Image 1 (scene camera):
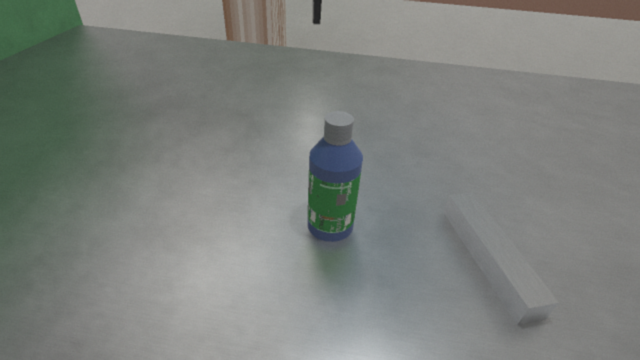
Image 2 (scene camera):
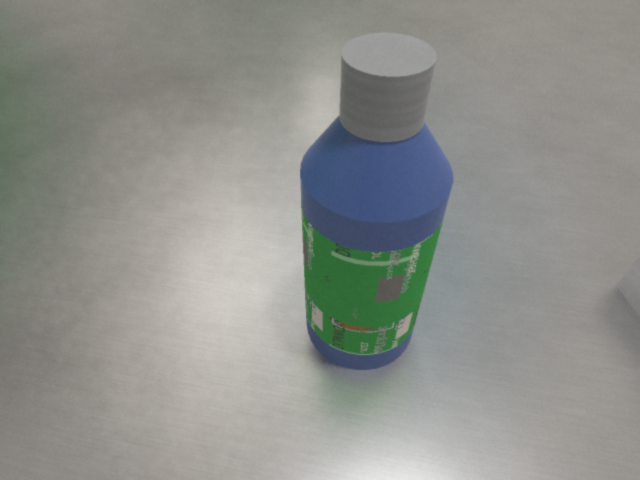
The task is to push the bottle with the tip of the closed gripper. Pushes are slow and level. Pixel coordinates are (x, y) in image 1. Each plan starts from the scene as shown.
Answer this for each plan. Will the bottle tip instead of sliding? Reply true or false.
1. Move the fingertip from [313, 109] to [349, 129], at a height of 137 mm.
true
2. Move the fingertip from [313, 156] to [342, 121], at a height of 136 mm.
true
